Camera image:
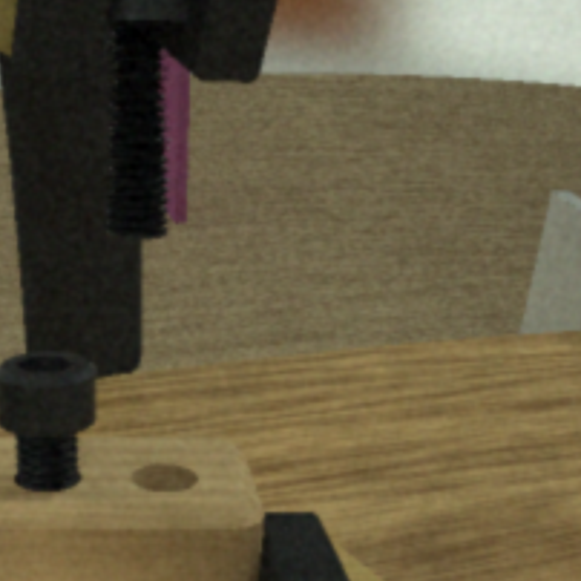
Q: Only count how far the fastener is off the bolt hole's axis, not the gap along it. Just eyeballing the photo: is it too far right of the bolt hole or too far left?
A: It's too far left.
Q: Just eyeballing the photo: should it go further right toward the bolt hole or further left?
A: It should go further right.
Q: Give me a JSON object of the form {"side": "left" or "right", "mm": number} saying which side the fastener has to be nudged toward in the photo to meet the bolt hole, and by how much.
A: {"side": "right", "mm": 4}
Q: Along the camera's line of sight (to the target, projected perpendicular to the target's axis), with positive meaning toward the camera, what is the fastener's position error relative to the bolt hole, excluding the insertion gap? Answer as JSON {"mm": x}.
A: {"mm": -9}
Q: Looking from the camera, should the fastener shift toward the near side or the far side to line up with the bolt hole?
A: Near side
